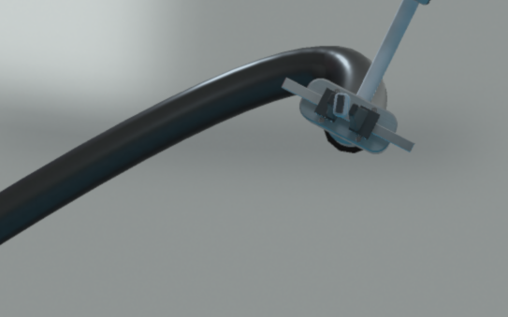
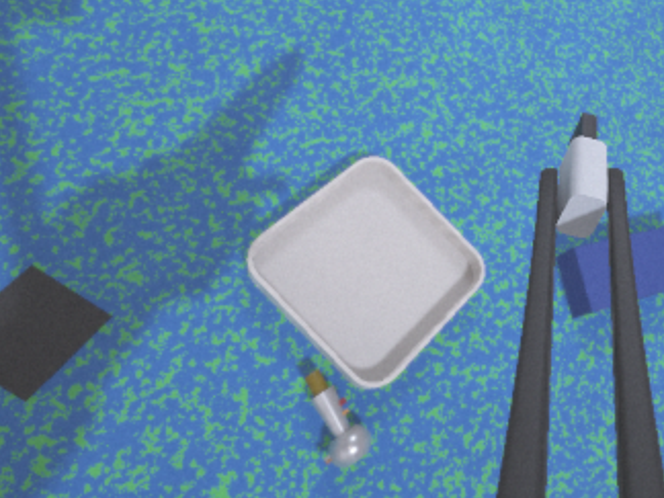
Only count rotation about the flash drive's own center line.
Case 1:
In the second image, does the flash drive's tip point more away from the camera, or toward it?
Away
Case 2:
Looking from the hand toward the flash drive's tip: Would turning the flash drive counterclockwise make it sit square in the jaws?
Yes
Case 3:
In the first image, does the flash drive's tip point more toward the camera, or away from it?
Toward
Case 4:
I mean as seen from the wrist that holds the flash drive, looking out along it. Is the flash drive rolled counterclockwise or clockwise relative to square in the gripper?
Clockwise
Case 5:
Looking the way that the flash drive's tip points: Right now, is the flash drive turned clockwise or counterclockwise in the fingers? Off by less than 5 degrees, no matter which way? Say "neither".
Clockwise
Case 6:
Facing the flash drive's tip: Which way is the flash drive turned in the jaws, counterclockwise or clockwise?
Counterclockwise
